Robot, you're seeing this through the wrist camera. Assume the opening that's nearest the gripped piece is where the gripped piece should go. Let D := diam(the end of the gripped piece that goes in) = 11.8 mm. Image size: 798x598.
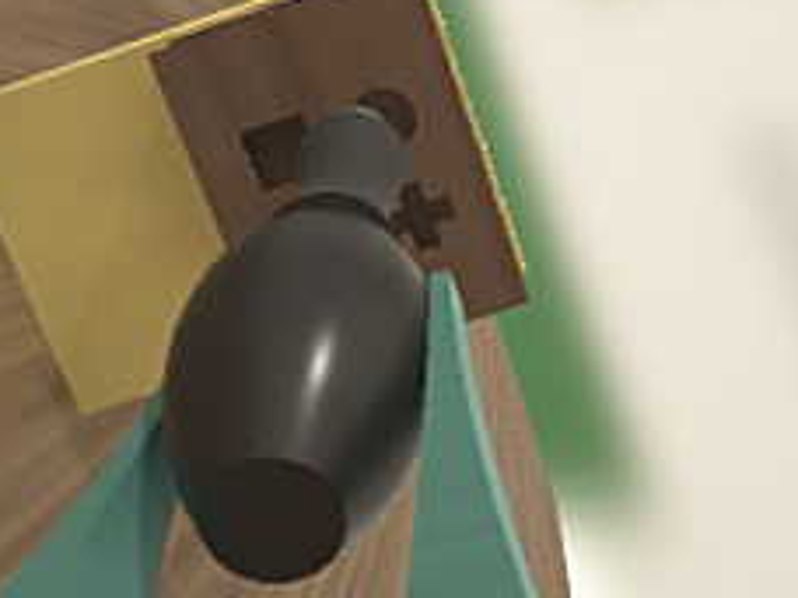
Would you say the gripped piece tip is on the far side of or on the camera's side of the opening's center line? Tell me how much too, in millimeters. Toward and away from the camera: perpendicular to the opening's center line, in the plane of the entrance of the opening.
1 mm to the far side
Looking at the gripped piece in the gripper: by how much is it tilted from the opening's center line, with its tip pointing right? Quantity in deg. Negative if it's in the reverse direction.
1
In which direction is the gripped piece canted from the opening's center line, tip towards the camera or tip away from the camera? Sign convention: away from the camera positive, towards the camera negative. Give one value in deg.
-3
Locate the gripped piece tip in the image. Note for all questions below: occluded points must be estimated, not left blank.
(358, 136)
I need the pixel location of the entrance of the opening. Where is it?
(382, 120)
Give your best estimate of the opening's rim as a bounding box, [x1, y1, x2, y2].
[349, 87, 416, 152]
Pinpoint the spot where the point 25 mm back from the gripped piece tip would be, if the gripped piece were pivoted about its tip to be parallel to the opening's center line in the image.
(350, 181)
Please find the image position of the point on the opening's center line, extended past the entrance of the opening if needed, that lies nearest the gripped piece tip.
(381, 134)
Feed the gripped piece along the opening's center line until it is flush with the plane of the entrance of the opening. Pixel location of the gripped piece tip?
(361, 122)
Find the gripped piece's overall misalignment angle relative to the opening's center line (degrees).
3
